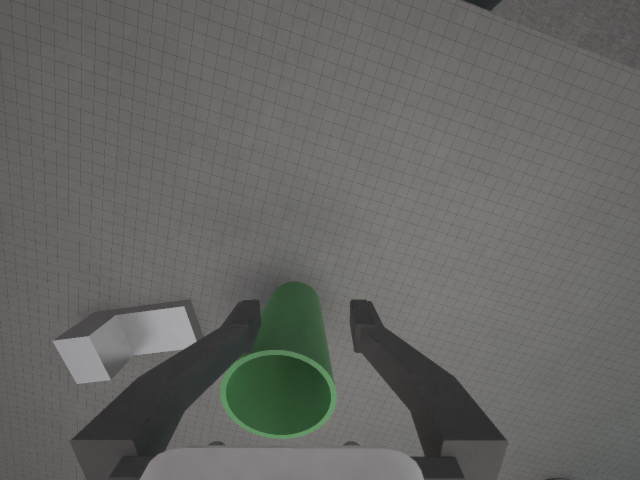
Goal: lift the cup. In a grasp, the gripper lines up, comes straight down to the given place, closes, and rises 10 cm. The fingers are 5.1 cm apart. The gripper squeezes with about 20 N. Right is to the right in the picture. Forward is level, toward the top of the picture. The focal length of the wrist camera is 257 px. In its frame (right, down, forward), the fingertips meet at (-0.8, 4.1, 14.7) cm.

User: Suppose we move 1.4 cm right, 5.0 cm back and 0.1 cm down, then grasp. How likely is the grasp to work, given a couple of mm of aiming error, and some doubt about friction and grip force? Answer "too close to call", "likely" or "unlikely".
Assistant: likely
